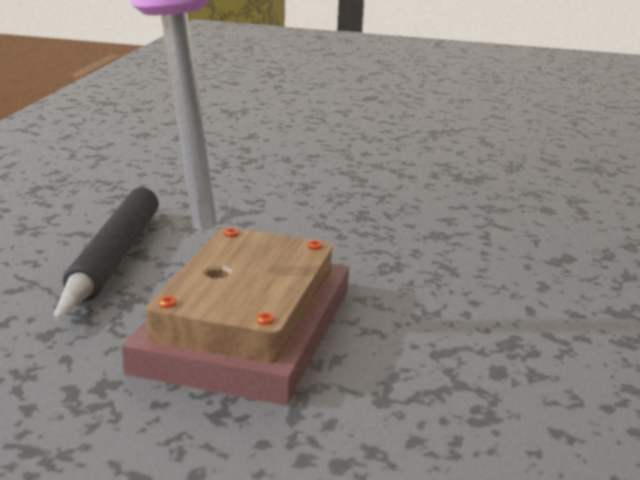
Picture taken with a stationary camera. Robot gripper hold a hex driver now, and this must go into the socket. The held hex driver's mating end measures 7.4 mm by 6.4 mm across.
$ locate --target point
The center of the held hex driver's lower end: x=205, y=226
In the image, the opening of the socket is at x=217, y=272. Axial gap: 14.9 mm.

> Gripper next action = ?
Swing the hex driver's rear end 7° right and 3° towards the camera, pivoting on its bottom. Twist it 2° clockwise, as seen from its rear end. Shift the hex driver 3.6 mm right and 1.6 mm towards the camera. Then guide it straight in.
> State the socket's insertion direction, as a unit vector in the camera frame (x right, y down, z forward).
[-0.04, 0.91, 0.42]
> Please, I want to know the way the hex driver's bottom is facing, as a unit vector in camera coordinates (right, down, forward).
[0.09, 0.92, 0.39]
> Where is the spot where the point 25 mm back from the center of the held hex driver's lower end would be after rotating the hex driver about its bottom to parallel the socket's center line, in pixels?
x=204, y=149
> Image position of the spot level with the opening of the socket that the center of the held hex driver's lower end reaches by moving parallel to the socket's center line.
x=206, y=269
